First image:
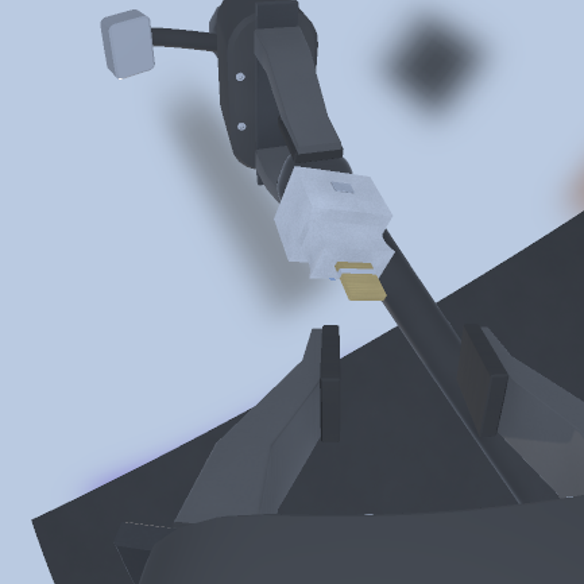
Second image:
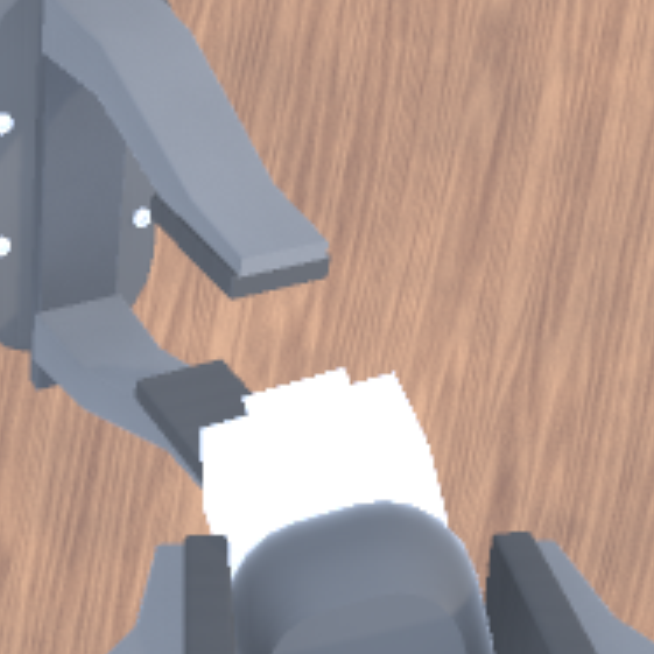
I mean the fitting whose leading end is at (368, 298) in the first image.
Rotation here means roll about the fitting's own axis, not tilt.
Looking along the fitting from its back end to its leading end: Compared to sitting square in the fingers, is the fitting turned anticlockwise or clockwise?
Anticlockwise
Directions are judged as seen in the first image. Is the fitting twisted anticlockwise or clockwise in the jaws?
Clockwise
